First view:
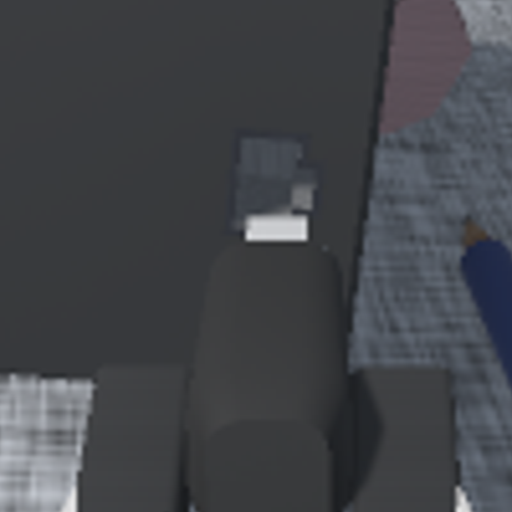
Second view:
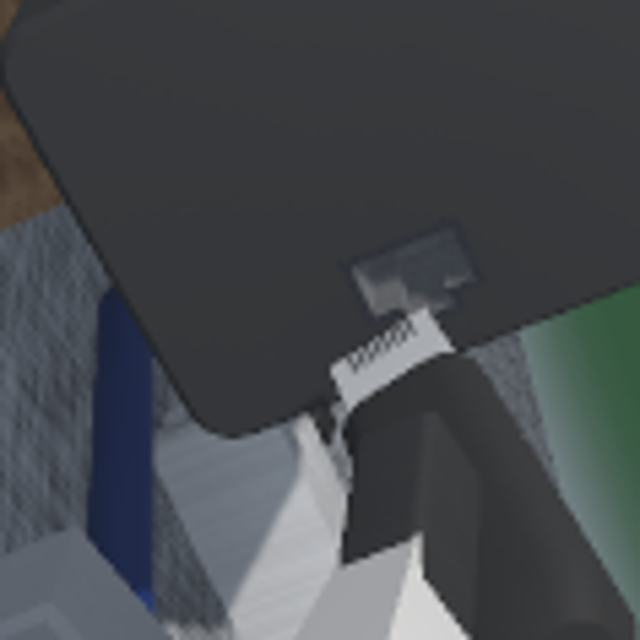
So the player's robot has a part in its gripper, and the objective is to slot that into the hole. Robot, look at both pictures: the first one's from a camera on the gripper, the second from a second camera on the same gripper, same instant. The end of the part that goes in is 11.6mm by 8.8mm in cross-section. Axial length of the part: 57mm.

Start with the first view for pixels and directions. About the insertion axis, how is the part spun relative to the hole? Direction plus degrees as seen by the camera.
CCW 7°
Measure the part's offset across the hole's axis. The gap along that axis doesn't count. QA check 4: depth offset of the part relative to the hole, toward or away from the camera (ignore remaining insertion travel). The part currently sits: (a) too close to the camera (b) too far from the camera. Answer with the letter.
b
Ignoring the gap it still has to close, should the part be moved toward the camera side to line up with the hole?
Yes
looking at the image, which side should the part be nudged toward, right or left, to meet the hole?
left
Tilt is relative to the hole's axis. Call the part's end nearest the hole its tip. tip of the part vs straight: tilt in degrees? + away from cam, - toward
+11°
